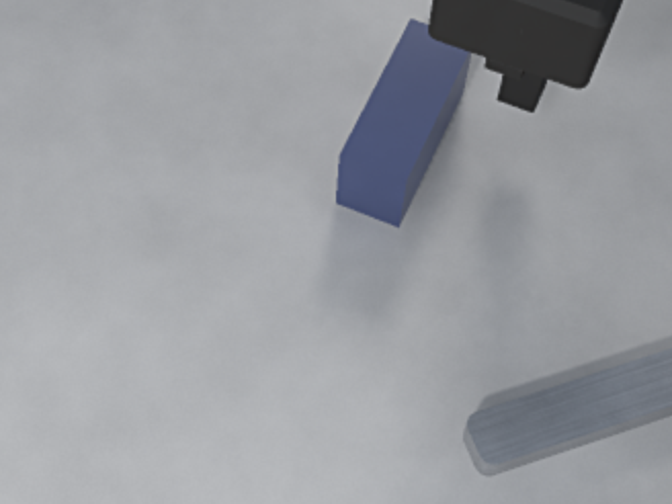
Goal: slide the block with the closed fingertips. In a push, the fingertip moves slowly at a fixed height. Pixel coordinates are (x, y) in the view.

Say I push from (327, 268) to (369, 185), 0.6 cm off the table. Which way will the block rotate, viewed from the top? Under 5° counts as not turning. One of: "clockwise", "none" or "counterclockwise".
none
